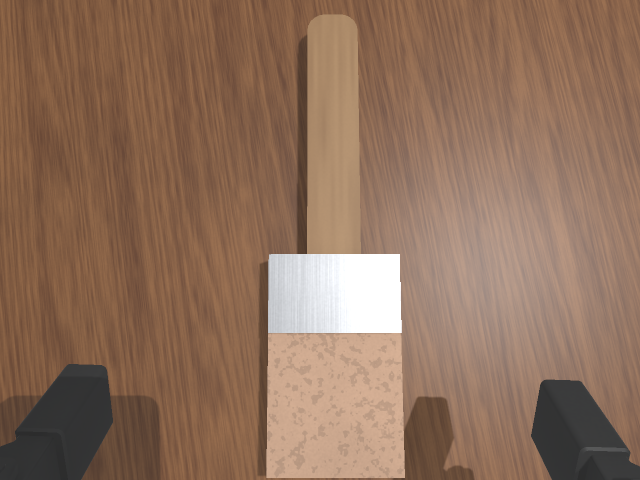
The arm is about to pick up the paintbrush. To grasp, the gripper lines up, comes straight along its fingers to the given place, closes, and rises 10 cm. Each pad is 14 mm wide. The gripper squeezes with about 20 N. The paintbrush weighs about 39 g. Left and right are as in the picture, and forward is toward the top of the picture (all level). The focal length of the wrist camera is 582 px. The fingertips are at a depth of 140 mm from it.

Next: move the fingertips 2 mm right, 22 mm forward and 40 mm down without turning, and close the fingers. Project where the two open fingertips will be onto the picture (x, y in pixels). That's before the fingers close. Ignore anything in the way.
(168, 310) and (491, 320)

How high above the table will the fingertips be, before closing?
20 mm

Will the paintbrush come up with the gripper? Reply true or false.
false

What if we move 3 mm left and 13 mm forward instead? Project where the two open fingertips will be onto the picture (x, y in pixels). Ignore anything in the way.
(101, 338) and (518, 351)

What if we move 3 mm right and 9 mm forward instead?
(123, 355) and (543, 368)

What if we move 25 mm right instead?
(214, 395) and (639, 409)

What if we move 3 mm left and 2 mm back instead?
(97, 403) and (522, 417)

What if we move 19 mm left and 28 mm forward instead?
(40, 280) and (449, 292)
